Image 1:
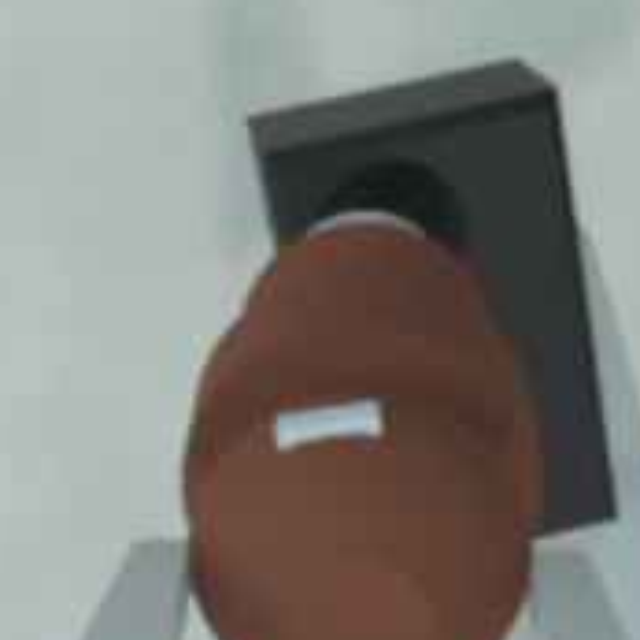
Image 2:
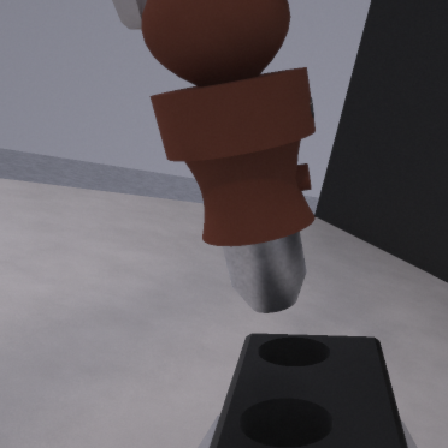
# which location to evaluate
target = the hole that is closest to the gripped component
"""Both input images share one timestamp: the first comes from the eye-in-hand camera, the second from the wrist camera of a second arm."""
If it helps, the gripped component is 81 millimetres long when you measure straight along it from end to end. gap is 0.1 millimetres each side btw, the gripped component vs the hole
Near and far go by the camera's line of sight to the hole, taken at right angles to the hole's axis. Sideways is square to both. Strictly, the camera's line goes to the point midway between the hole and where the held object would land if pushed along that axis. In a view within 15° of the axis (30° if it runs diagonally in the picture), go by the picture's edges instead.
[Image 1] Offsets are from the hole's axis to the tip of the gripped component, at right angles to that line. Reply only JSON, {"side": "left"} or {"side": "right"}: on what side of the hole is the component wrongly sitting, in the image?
{"side": "left"}
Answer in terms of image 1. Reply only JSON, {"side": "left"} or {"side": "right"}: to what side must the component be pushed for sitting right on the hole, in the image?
{"side": "right"}
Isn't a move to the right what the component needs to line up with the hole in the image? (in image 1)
Yes
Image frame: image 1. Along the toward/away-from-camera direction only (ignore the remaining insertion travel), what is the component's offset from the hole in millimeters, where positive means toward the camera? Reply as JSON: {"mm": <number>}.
{"mm": 3.2}
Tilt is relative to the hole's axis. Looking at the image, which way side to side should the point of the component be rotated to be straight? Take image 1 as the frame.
Left
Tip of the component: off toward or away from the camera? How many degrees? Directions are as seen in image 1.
Toward, 1.9°
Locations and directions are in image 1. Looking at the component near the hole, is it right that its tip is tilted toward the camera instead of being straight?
Yes
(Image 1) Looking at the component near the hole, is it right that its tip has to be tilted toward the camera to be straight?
No
